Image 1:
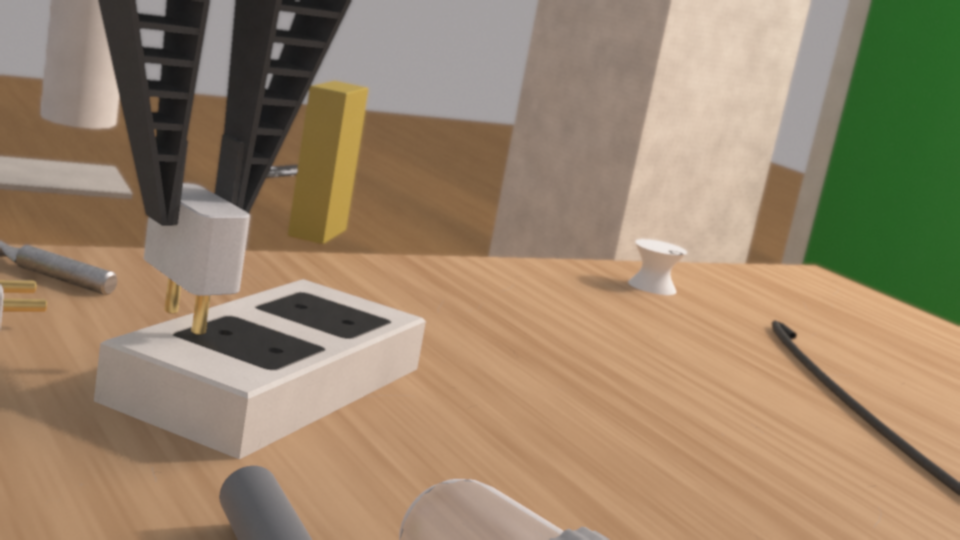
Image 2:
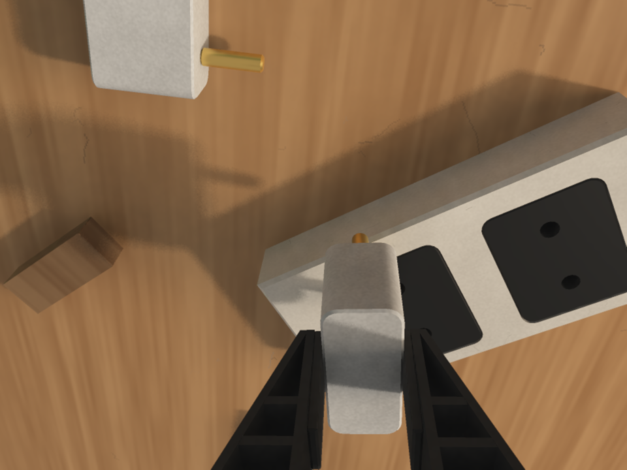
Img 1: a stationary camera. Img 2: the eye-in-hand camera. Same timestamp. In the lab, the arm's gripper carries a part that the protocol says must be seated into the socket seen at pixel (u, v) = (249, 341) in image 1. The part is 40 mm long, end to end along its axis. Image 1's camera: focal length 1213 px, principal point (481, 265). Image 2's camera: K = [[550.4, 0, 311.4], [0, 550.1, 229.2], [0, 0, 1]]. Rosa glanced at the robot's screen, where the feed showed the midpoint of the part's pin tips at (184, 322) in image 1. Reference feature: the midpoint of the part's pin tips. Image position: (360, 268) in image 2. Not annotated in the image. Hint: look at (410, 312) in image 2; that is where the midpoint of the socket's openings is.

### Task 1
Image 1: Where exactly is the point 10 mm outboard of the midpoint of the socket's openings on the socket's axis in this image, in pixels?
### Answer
(254, 311)
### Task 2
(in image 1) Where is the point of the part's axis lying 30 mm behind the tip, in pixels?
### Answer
(196, 230)
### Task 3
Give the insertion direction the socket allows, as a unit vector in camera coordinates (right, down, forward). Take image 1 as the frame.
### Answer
[-0.18, 0.95, 0.25]
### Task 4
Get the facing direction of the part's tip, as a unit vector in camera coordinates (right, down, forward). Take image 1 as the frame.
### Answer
[-0.18, 0.95, 0.25]
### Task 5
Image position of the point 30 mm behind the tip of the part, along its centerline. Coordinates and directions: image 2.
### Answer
(362, 345)
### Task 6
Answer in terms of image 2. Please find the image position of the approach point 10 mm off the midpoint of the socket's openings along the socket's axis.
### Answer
(413, 336)
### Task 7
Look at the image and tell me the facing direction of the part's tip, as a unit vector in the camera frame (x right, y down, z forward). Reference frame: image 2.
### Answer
[0.06, -0.53, 0.85]
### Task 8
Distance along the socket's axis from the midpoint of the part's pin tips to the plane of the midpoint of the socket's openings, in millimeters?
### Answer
1 mm
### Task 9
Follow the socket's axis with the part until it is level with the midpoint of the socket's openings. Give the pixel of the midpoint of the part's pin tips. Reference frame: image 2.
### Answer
(360, 265)
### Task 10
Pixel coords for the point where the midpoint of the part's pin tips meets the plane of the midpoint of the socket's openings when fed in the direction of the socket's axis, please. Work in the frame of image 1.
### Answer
(184, 325)
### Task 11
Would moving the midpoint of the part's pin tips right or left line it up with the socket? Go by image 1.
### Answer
Right
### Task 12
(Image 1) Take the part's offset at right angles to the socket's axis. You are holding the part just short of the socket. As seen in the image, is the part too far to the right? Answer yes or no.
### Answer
No
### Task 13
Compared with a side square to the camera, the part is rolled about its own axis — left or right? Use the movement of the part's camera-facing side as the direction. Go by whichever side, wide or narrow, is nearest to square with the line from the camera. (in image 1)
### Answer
Right
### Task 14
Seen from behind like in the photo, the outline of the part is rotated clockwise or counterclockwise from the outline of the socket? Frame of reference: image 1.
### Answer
clockwise
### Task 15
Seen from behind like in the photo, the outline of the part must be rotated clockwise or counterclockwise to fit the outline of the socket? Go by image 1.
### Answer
counterclockwise
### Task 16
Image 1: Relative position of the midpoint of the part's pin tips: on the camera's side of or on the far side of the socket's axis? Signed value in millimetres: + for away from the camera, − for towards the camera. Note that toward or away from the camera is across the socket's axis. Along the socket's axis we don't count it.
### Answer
8
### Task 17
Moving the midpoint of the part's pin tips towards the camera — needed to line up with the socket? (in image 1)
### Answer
Yes
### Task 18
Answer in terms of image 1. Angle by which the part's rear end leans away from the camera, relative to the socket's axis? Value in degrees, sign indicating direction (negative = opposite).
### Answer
0
